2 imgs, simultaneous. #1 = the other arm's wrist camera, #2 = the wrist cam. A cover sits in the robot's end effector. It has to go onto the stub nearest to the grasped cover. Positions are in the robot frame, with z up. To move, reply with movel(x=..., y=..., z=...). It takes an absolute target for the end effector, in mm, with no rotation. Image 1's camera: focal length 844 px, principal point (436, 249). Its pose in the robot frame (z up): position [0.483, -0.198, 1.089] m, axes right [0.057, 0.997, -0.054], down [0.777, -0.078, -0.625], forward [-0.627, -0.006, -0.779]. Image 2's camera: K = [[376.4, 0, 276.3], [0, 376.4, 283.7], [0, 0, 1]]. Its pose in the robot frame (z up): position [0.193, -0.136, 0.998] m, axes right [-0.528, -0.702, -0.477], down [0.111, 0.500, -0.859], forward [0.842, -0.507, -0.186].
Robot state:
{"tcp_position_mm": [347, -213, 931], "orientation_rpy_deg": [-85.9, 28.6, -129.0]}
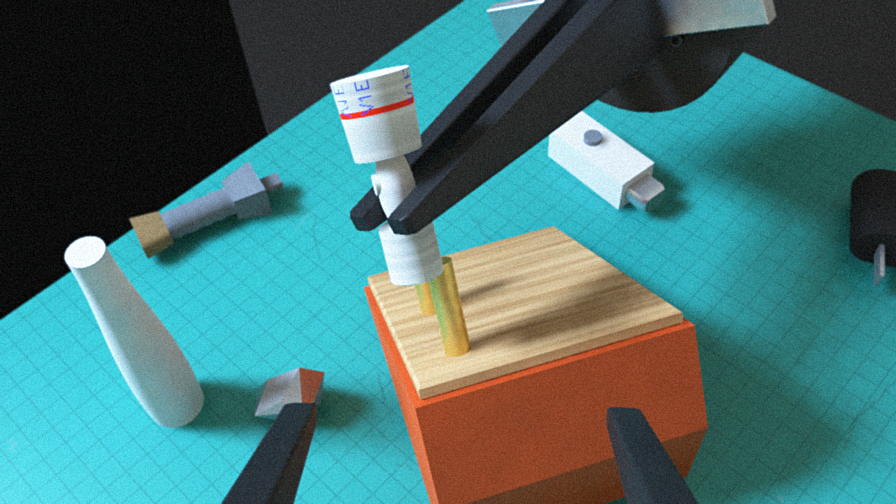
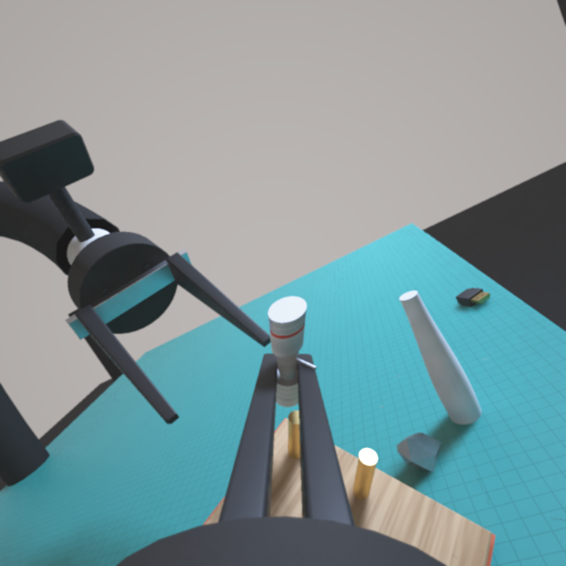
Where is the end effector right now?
[347, -213, 931]
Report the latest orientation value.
[-85.9, 28.6, -129.0]
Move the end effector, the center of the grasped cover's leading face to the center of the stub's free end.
movel(x=338, y=-207, z=925)
